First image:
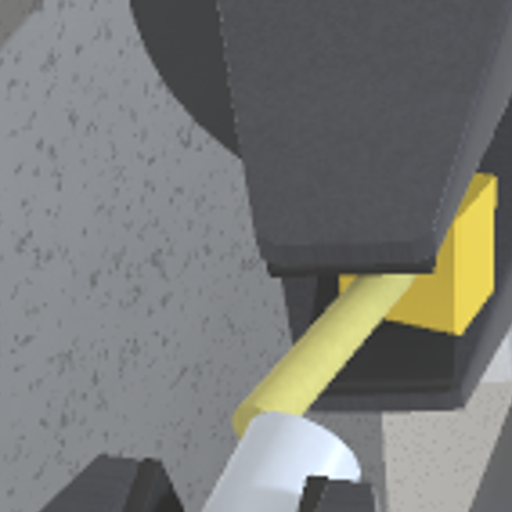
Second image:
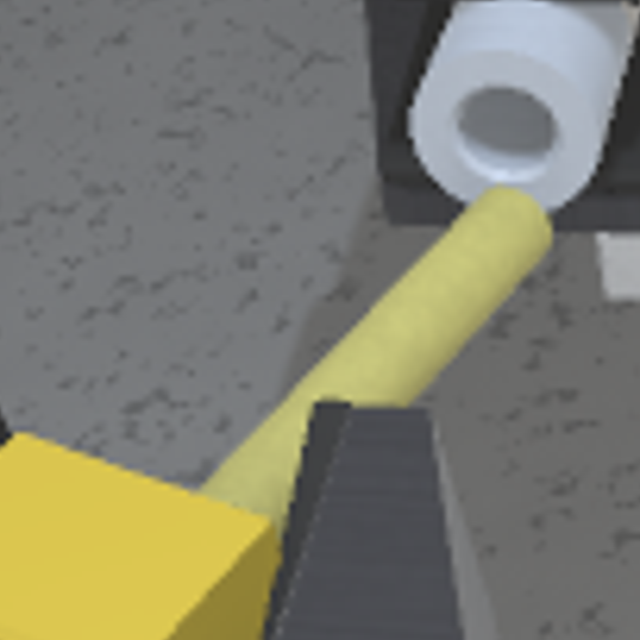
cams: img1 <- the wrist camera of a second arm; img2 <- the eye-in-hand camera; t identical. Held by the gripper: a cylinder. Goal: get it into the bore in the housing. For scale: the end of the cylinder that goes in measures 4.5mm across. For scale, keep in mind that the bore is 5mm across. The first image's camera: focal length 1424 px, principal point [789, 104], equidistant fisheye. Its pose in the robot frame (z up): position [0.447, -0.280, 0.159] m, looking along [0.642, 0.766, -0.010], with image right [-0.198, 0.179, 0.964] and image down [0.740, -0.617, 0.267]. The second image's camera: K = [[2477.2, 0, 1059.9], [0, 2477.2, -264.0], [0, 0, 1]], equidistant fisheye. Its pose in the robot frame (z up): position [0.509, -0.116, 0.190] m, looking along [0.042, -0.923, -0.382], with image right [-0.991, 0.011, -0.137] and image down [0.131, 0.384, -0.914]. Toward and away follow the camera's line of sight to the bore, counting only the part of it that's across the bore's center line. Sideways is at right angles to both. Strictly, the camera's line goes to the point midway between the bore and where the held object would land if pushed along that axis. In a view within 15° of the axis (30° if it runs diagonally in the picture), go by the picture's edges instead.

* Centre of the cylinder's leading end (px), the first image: [255, 428]
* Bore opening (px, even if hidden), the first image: [304, 451]
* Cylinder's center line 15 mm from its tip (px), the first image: [330, 341]
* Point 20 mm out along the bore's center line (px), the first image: [394, 279]
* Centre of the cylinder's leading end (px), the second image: [514, 223]
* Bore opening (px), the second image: [504, 134]
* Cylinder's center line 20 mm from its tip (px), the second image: [306, 447]
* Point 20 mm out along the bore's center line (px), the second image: [422, 366]
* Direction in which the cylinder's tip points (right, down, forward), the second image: [0.31, -0.37, 0.88]
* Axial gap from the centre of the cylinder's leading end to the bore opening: 0.1 cm
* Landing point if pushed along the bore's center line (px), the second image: [517, 214]
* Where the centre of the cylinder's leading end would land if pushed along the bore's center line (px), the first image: [251, 436]

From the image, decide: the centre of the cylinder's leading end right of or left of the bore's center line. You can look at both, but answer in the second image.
Right

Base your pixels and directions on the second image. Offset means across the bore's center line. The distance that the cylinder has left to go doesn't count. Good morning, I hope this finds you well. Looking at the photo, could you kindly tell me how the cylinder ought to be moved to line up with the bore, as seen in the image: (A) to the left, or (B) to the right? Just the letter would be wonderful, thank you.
A

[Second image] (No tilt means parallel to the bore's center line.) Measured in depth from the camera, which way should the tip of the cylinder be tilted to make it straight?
Away from the camera

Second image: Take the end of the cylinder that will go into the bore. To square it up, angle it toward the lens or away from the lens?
Away from the lens

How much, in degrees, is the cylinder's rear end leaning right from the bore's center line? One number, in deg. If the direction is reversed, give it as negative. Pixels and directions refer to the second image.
-17

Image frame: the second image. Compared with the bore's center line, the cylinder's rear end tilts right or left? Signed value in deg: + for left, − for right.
17

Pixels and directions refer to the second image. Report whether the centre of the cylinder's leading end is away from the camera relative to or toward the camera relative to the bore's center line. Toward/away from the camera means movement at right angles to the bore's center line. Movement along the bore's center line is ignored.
Away

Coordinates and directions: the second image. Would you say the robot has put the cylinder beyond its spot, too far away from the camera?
Yes

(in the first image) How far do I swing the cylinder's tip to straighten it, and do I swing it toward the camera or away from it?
17°, away from the camera

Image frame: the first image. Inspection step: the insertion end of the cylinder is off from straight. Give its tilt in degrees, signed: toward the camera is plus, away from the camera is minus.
17°

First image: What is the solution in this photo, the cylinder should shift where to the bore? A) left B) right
B

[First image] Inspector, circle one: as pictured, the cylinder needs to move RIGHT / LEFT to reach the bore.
Right
